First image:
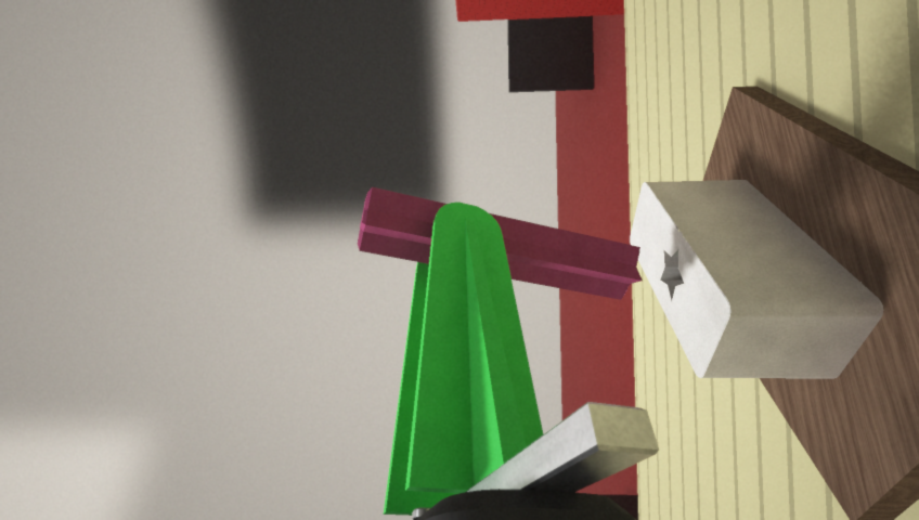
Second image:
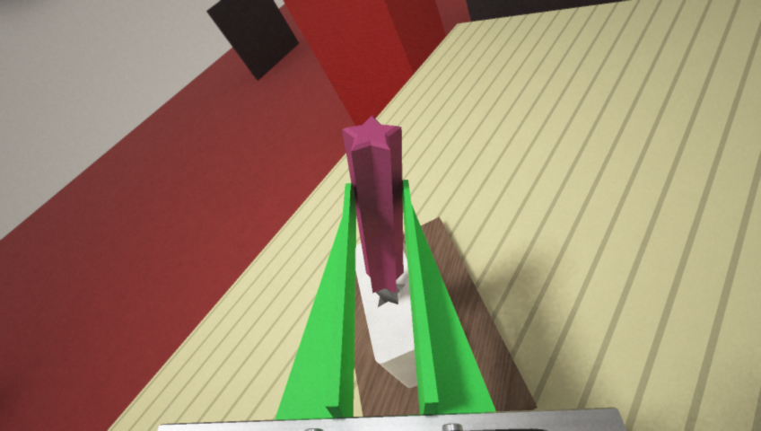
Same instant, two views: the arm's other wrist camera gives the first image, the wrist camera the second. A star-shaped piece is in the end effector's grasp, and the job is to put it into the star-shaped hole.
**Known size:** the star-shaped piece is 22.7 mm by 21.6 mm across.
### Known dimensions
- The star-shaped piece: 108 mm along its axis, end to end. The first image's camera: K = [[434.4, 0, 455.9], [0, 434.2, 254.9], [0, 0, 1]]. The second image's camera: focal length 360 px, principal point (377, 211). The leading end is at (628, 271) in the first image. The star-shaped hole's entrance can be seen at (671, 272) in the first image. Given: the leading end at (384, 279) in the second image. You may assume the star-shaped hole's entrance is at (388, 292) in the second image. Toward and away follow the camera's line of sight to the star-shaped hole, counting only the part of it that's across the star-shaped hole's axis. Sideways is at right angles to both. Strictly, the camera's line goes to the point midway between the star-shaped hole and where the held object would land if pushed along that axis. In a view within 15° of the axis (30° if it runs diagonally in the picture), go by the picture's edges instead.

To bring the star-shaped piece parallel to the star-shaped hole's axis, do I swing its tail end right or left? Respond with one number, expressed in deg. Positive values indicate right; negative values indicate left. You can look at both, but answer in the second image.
-16
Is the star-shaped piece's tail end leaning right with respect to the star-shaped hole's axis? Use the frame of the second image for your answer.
Yes
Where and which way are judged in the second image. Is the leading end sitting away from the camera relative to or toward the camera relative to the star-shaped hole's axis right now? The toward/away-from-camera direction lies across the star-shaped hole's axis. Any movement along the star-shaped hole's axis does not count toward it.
Toward
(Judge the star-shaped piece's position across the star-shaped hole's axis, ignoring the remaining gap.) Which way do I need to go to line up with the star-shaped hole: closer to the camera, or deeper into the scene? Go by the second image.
Deeper into the scene.
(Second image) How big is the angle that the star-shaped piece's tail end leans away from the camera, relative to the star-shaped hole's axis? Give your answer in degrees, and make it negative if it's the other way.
-14
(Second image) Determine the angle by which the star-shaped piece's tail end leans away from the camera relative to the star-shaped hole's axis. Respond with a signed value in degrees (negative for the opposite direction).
-14
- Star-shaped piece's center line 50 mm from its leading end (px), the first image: (515, 248)
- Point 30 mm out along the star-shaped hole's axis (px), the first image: (598, 273)
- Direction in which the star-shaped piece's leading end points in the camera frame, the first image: [0.95, 0.19, 0.24]
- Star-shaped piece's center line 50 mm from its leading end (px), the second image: (380, 227)
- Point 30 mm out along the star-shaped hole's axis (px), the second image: (368, 268)
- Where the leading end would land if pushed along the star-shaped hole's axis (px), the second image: (397, 295)
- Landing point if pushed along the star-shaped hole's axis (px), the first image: (678, 270)
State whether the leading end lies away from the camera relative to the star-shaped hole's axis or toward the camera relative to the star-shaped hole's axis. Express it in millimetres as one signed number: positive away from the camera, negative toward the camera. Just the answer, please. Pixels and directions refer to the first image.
-7.1
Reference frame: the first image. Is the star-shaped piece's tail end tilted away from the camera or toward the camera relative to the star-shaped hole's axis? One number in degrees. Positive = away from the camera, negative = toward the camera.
-18
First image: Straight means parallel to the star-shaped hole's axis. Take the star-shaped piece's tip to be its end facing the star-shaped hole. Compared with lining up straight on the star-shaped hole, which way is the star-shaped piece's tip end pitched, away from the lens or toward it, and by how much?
Away from the lens, 18°
